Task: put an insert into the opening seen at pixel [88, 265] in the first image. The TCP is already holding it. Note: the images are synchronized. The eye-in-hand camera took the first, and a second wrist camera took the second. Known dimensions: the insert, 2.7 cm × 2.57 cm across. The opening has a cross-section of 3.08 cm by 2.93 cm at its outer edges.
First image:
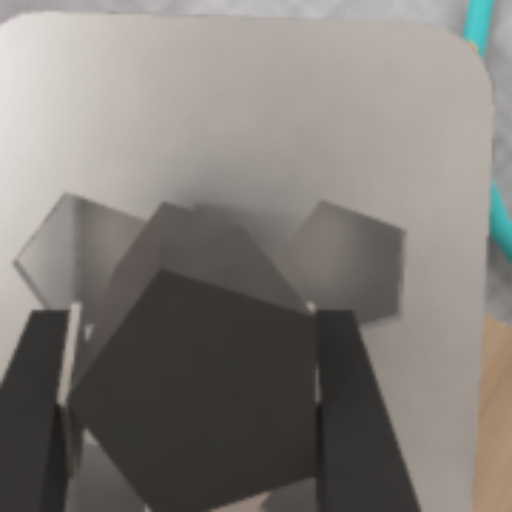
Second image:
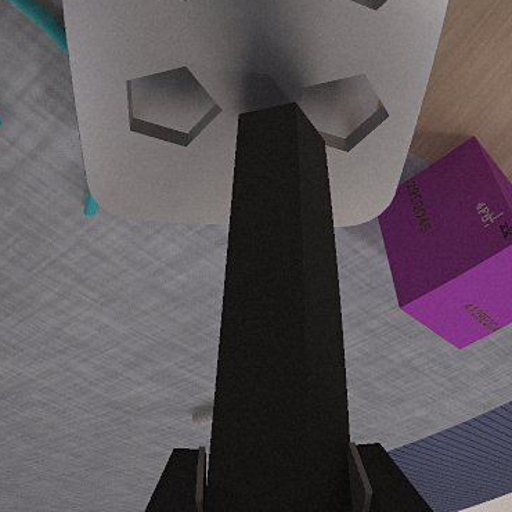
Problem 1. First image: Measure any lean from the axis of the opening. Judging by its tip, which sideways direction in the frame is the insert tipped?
Left
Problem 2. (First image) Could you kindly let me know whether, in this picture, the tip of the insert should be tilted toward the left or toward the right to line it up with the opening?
The tip should be tilted toward the right.
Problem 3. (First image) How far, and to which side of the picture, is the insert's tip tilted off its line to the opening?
3.3° to the left
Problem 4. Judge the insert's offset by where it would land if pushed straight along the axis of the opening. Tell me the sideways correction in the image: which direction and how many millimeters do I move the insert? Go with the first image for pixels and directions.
Left, 20.8 mm
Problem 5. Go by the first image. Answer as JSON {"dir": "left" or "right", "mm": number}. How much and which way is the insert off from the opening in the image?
{"dir": "right", "mm": 20.8}
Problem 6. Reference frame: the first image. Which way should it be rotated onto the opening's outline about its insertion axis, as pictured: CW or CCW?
CW
